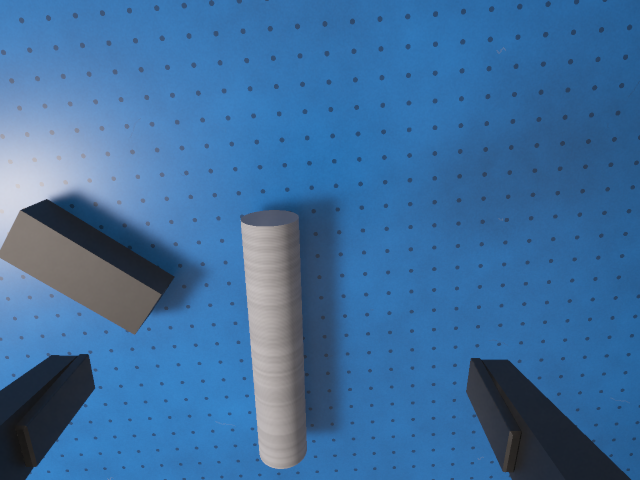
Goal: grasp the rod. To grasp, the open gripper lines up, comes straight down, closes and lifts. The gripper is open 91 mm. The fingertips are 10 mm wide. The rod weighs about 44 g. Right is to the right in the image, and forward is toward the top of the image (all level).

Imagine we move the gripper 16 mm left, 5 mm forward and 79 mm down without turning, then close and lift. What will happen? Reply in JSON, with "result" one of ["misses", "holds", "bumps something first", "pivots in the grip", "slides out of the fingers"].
{"result": "holds"}
